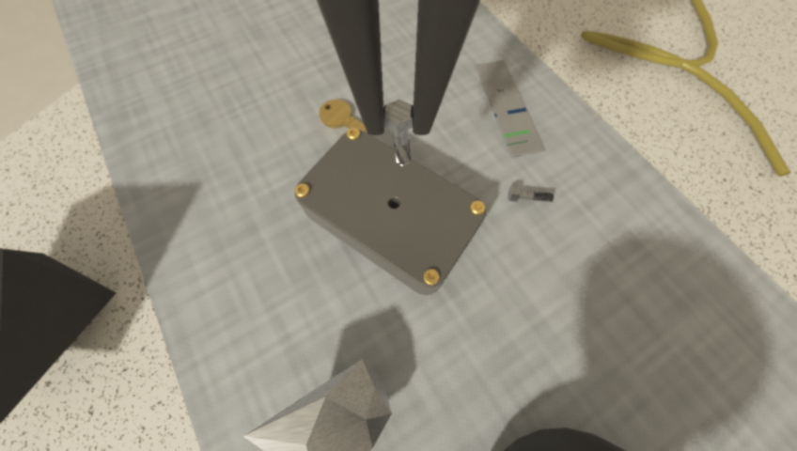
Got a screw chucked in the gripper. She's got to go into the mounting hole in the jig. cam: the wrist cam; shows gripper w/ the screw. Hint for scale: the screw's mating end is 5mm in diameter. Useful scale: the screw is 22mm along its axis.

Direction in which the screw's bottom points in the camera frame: [0.08, 0.41, 0.91]
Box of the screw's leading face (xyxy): [396, 153, 410, 166]
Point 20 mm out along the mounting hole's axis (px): (393, 181)
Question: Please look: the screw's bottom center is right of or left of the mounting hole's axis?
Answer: Right
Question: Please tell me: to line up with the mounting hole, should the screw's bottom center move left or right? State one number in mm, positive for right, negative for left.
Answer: -4
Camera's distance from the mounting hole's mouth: 15.5 cm
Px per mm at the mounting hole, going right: 2.1
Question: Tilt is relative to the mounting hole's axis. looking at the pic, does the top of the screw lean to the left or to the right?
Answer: left
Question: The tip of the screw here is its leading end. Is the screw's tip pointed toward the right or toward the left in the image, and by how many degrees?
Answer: Toward the right, 5°
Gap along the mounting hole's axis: 48 mm
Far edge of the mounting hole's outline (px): (394, 197)
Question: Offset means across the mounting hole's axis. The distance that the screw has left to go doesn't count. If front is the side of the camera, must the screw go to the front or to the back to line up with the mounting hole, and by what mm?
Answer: To the back, 8 mm.
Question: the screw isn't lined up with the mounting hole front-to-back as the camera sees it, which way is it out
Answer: forward, toward the camera
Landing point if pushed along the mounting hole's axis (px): (401, 218)
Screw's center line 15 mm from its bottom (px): (399, 129)
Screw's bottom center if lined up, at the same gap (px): (392, 139)
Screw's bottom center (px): (403, 160)
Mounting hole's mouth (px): (394, 202)
